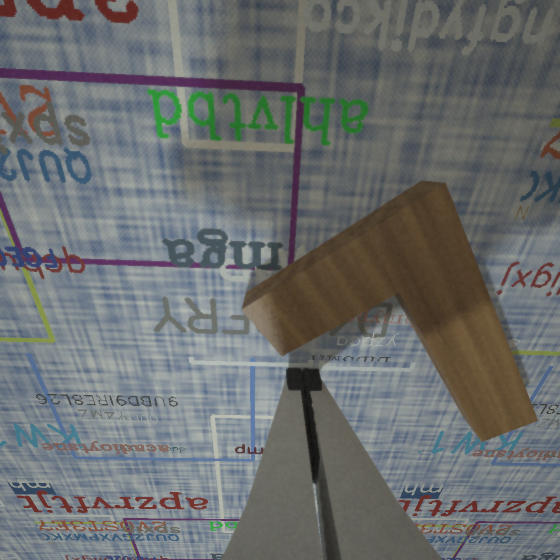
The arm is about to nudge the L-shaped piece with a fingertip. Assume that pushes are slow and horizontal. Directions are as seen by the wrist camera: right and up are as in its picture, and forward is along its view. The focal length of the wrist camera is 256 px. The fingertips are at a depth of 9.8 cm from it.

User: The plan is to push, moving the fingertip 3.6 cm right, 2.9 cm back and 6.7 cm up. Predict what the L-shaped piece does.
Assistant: It slides, and turns clockwise by about 45° (seen from above).

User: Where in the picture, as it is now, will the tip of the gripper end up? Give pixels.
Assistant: (445, 172)

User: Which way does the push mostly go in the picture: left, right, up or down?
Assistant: up

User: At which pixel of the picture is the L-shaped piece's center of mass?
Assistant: (418, 322)

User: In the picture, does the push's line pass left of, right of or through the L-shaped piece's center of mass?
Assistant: Left of it

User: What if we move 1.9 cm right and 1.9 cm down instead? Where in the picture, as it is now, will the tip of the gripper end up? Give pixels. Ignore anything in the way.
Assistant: (351, 429)
